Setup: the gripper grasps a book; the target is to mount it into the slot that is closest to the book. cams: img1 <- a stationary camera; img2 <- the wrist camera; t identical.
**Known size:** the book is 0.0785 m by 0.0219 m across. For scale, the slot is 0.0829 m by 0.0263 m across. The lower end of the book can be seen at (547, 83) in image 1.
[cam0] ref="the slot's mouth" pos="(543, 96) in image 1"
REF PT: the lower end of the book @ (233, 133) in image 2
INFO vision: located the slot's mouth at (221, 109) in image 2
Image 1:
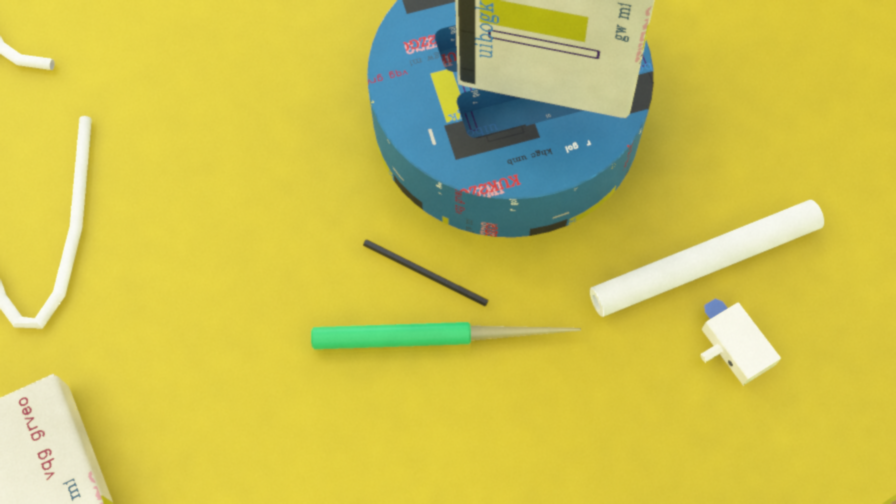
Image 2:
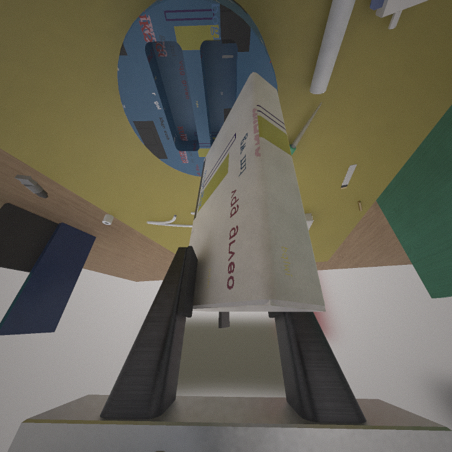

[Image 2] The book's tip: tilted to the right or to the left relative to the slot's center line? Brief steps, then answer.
Tip at (233, 133)
50 mm back along its center line: (231, 177)
If it were straight, that would be at (235, 177)
The difference has a component of 3.5 px to the left
At about 1.5 px/mm, that's 3.5 / 1.5 = 2.3 mm
Its tail end leans asin(2.3 / 50) = 3° that way, so its tip points to the right
So: right
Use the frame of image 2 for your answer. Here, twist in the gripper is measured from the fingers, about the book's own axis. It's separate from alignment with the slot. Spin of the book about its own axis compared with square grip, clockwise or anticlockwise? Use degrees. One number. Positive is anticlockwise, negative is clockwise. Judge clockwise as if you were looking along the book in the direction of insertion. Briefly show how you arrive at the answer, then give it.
Across its tip, its midline runs from (223, 126) to (243, 139)
Square in the fingers, that would run from (221, 132) to (246, 133)
So it's rolled about 31° clockwise
So: -31
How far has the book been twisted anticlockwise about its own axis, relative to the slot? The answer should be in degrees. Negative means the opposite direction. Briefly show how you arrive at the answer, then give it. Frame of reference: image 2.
Across its tip, its midline runs from (223, 126) to (243, 139)
Matched to the slot, that would run from (221, 132) to (246, 133)
So it's rolled about 31° clockwise
So: -31
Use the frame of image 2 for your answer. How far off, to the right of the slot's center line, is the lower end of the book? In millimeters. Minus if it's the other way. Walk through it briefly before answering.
Tip at (233, 133), slot at (221, 109)
Gap along the axis ≈ 29.9 mm
Pushed straight in, it lands at (233, 113)
Its miss has a component of 11.9 px to the right
Scale that way ≈ 1.11 px/mm
Offset = 11.9 / 1.11 = 10.7 mm
So: 10.7
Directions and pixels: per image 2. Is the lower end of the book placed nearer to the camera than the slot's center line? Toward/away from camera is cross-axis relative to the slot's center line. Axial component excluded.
no
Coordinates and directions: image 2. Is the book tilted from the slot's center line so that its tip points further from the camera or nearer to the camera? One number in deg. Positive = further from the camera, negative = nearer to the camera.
0
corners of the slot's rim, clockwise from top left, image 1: (453, 94), (615, 53), (634, 97), (469, 140)
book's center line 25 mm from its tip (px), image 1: (550, 50)
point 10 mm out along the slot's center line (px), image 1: (545, 85)
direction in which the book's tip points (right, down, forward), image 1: [0.02, 0.44, 0.90]
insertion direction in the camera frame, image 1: [0.01, 0.40, 0.92]
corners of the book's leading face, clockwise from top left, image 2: (253, 70), (277, 91), (222, 170), (204, 161)
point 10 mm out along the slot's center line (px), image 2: (221, 115)
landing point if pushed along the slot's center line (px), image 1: (542, 116)
